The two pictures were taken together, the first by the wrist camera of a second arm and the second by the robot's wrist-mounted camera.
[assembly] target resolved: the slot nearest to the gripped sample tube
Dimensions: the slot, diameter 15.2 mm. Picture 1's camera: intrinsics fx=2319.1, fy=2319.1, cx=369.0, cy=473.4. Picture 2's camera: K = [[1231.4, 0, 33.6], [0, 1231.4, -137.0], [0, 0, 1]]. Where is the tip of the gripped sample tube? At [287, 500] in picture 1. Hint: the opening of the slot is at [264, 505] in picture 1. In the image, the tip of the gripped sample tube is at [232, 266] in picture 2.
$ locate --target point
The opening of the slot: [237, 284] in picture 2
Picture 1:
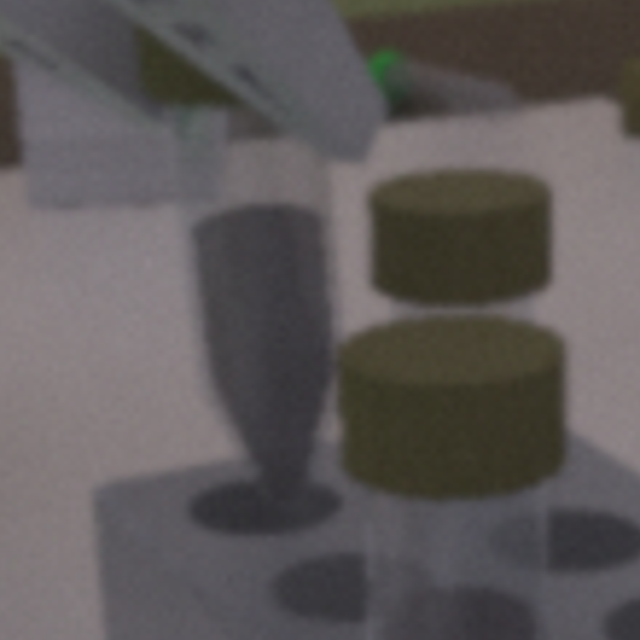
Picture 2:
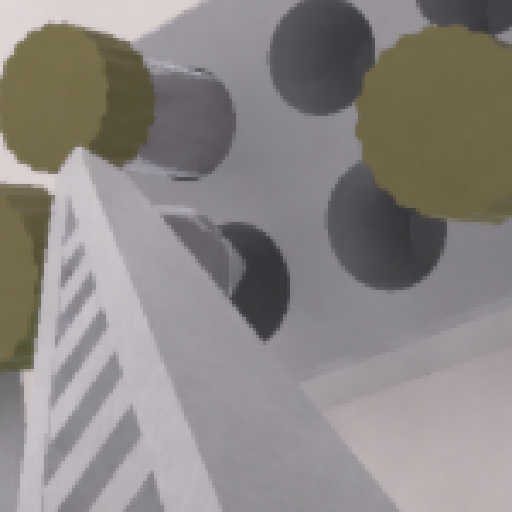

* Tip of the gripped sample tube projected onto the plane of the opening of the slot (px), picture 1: [287, 502]
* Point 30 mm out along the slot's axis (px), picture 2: [86, 278]
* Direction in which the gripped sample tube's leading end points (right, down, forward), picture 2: [0.62, 0.22, 0.75]
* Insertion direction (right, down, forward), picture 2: [0.66, 0.26, 0.70]
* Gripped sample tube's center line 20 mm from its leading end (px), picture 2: [144, 269]
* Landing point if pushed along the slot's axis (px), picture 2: [233, 266]
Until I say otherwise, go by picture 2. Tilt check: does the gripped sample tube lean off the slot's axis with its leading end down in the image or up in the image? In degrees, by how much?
3° up
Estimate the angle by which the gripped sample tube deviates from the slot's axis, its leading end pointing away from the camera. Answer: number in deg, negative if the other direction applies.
3
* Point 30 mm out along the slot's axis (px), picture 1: [247, 205]
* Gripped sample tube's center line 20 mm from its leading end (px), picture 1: [265, 307]
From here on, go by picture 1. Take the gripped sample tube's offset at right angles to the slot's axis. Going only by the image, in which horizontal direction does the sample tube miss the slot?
Rightward
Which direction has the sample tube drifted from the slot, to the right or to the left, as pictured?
It has drifted to the right.
